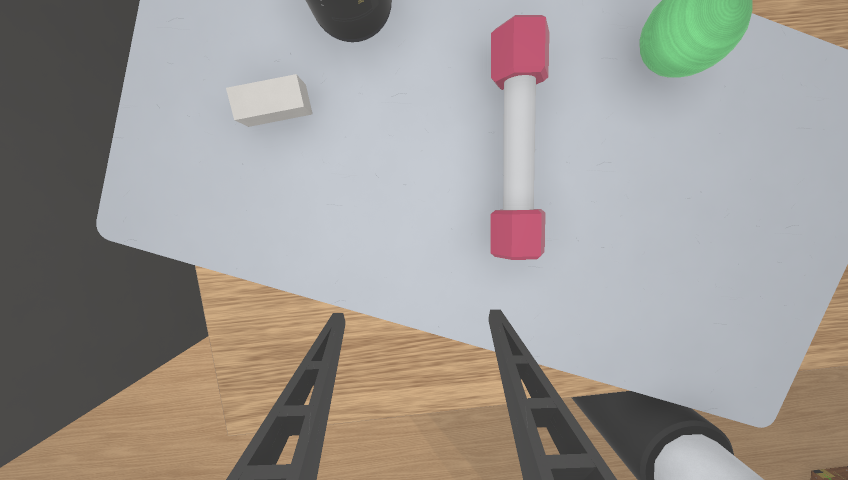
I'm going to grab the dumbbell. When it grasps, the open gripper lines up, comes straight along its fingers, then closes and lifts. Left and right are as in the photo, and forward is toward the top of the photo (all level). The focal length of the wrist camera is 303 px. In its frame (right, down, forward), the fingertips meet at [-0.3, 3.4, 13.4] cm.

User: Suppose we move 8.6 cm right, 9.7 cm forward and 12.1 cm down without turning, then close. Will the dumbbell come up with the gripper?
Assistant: Yes

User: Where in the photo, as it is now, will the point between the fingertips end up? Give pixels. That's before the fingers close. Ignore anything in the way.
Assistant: [522, 145]

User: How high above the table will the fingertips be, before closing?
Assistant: 1.8 cm
